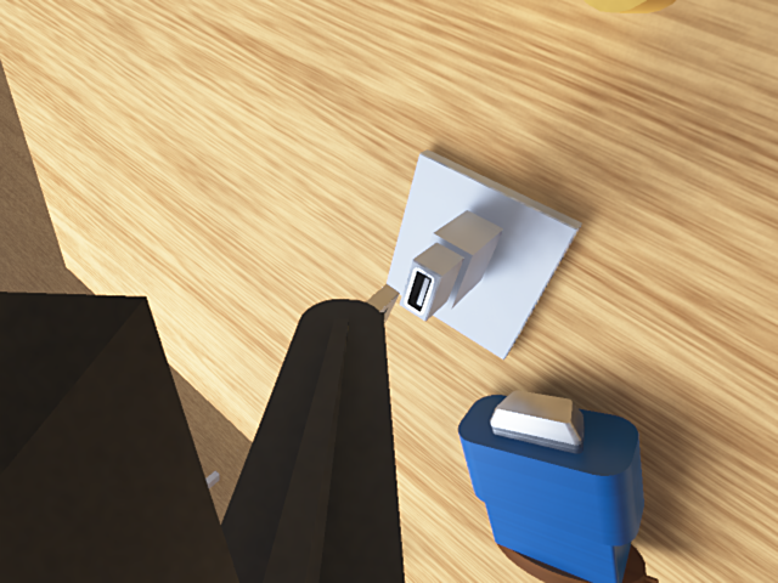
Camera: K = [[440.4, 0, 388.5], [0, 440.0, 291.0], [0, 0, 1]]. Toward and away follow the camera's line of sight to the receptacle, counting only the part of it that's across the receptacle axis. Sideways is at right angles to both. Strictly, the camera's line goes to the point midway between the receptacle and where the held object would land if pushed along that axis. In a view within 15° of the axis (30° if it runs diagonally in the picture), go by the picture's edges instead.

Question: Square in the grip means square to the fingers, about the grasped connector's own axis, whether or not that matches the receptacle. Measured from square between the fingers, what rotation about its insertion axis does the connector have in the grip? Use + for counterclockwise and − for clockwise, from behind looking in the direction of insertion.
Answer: -19°

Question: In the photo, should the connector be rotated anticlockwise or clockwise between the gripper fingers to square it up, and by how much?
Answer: It should be rotated 19° anticlockwise between the fingers.

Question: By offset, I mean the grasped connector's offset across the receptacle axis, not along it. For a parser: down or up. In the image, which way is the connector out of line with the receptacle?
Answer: up

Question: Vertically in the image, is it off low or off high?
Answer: High

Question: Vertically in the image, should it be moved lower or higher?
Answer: Lower

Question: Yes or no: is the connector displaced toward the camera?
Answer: No

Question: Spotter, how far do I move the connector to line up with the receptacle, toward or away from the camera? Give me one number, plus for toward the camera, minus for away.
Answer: +4.7 mm

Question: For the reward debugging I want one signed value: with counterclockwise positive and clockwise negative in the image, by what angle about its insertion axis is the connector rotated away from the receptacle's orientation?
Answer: -7°

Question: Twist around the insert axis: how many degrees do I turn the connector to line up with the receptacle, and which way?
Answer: 7°, counterclockwise
